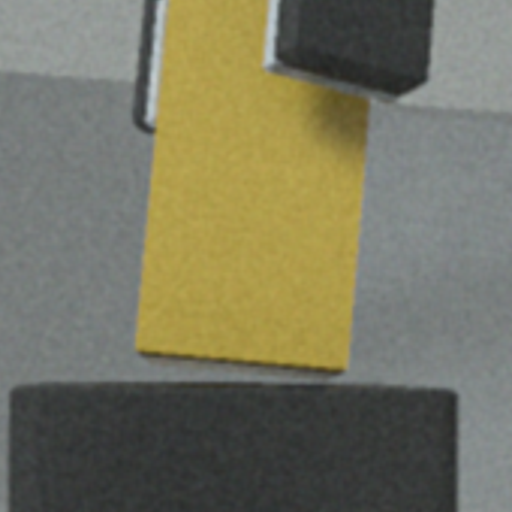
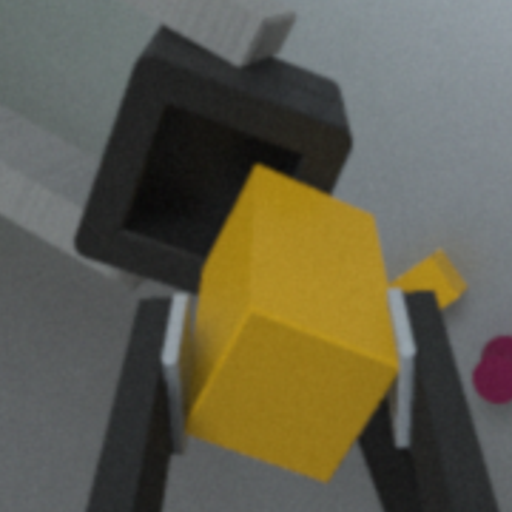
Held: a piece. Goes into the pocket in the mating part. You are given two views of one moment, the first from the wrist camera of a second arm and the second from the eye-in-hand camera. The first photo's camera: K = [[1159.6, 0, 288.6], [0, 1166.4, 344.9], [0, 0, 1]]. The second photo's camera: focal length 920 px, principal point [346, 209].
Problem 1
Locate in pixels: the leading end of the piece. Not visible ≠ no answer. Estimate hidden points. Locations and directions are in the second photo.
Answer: [287, 240]
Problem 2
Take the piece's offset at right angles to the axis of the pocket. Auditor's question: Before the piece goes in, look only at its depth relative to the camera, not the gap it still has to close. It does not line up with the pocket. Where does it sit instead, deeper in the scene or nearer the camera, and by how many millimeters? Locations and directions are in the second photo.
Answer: Deeper in the scene, 5.9 mm
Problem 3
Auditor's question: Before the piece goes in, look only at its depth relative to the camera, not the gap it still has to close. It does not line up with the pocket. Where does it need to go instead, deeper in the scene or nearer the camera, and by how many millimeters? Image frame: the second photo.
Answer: Nearer the camera, 5.9 mm
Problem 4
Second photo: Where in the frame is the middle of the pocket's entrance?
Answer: [211, 194]
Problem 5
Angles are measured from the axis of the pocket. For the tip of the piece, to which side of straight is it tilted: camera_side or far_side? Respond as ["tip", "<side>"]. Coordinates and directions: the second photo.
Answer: ["tip", "camera_side"]
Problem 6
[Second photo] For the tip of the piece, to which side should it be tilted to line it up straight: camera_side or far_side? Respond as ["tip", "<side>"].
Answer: ["tip", "far_side"]
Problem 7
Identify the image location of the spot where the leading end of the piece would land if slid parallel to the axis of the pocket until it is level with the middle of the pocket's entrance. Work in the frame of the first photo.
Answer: [239, 382]
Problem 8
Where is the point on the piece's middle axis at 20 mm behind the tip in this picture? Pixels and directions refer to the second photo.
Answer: [289, 312]
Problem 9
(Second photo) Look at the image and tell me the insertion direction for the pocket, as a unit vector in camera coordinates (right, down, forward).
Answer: [-0.07, -0.36, 0.93]
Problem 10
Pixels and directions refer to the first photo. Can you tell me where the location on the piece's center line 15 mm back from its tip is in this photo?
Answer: [253, 217]
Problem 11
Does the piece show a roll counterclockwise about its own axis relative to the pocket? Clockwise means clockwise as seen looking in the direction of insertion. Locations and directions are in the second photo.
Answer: No
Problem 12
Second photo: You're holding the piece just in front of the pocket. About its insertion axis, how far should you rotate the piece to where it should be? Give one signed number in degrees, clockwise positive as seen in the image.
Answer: -4°
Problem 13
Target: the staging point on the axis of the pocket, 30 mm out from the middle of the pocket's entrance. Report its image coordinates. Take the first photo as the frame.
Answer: [228, 38]
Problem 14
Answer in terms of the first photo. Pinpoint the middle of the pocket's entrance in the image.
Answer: [225, 384]
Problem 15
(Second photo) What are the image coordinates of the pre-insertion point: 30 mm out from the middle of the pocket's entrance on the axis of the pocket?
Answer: [194, 281]
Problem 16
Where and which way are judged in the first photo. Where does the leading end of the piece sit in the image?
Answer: [239, 369]
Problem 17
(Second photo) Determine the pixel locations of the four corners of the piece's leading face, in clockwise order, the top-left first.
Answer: [258, 166], [369, 215], [314, 308], [207, 265]
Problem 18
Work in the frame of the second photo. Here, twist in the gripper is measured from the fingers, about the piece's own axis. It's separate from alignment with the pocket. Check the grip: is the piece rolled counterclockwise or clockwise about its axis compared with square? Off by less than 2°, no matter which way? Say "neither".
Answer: Clockwise
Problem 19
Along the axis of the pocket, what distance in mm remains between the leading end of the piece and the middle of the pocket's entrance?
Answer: 1.3 mm
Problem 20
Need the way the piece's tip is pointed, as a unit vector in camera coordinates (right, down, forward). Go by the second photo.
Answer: [-0.07, -0.44, 0.89]
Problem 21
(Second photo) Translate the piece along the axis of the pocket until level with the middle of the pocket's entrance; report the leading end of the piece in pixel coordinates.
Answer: [287, 237]
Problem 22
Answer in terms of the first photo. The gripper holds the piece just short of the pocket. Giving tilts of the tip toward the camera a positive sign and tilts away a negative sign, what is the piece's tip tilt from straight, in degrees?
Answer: +3°
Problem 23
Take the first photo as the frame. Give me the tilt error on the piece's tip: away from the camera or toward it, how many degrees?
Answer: Toward the camera, 3°
